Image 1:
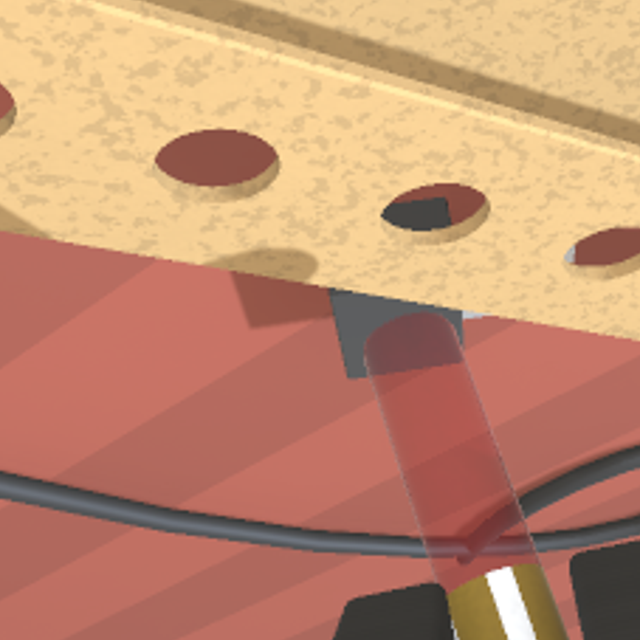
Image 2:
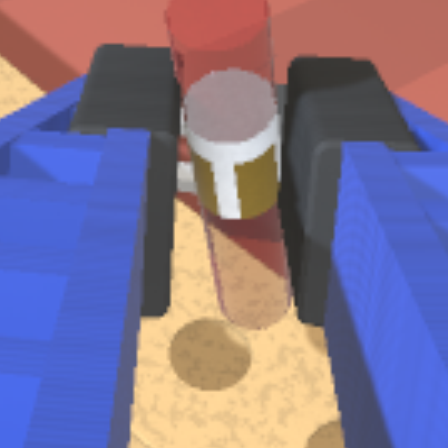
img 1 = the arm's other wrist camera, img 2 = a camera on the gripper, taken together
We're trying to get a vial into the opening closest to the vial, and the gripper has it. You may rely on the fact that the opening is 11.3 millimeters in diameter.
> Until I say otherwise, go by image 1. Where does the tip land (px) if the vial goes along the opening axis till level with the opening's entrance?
(390, 237)
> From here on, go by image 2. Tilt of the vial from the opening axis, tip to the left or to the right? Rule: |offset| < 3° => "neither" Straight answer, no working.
Right
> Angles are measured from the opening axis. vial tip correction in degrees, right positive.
-9
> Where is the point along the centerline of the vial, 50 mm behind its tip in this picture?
(220, 40)
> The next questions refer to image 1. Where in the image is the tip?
(406, 336)
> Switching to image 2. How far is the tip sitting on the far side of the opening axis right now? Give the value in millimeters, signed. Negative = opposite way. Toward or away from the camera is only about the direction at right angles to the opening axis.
3.1
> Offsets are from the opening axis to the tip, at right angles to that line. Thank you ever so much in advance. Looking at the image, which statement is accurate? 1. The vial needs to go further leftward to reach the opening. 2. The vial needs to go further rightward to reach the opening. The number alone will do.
1
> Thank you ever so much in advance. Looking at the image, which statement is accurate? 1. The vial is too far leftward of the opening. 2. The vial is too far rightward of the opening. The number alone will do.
2
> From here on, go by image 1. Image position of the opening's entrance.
(435, 215)
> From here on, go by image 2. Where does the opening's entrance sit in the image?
(210, 354)
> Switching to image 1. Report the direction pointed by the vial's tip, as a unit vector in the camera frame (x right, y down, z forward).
[-0.33, -0.83, 0.44]
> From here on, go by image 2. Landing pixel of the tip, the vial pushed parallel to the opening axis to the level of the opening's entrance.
(247, 339)
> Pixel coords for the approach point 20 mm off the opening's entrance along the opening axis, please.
(220, 283)
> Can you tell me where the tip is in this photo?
(255, 300)
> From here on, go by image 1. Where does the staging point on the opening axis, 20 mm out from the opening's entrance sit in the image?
(467, 392)
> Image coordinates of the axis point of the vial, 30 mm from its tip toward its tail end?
(504, 619)
